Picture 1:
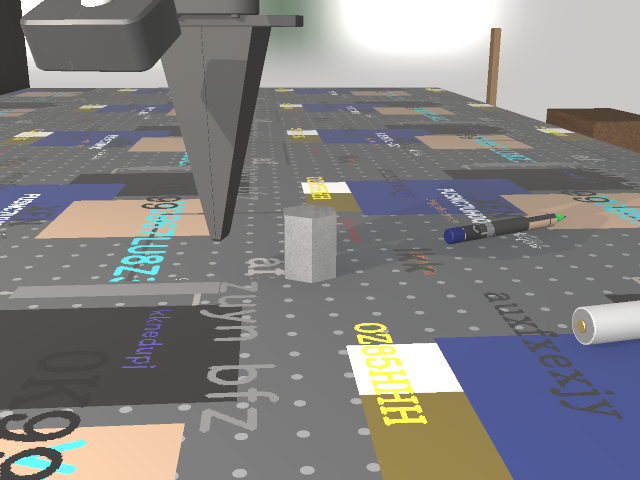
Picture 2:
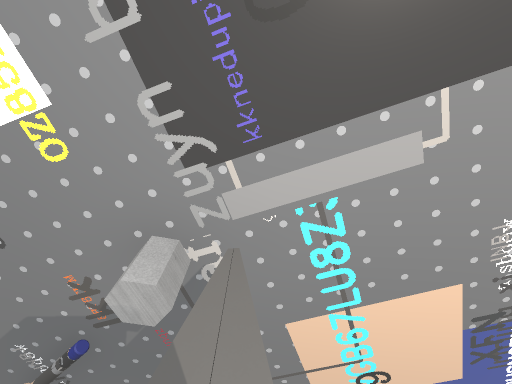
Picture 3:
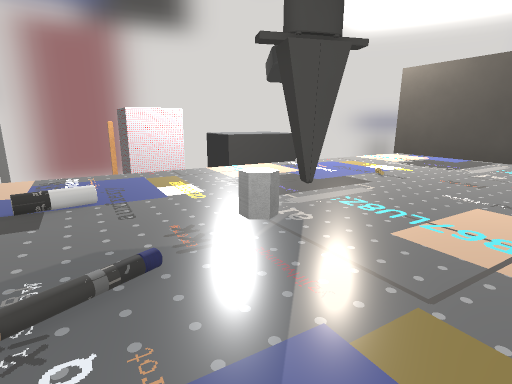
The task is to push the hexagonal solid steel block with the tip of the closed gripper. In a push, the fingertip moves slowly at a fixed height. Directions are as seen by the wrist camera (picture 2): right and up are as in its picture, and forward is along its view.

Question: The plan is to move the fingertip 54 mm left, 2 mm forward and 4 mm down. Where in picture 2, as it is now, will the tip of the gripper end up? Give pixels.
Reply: [139, 265]

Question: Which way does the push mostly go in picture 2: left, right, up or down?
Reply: left

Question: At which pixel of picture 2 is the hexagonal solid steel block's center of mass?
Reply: [153, 277]

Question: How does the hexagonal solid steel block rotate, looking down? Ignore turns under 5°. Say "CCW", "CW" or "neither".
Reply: CCW
